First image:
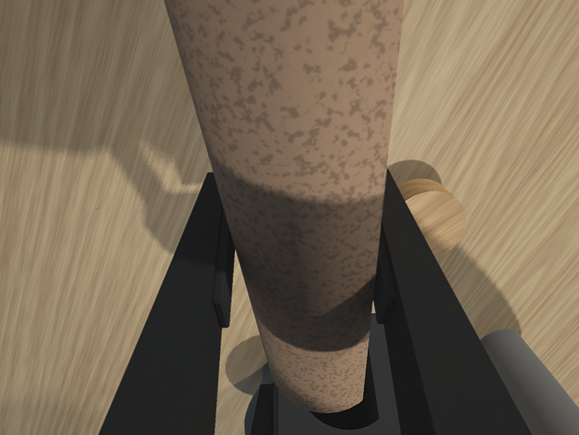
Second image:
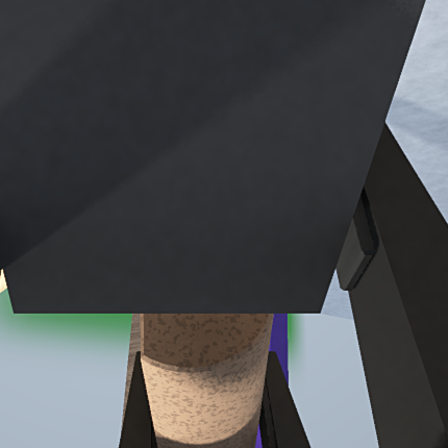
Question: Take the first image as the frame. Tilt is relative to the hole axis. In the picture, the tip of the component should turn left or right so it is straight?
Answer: left

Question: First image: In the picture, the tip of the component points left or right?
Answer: right

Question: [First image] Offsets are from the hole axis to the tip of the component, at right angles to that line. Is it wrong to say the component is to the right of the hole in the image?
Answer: Yes

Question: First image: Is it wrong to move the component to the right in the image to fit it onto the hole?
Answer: No

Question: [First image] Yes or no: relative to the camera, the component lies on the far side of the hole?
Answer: No

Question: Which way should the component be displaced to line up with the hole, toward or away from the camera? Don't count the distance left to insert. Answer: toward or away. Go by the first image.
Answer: away

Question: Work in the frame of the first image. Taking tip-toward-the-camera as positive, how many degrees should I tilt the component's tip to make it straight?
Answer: -2 degrees

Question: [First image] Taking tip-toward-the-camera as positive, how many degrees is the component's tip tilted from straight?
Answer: 2 degrees
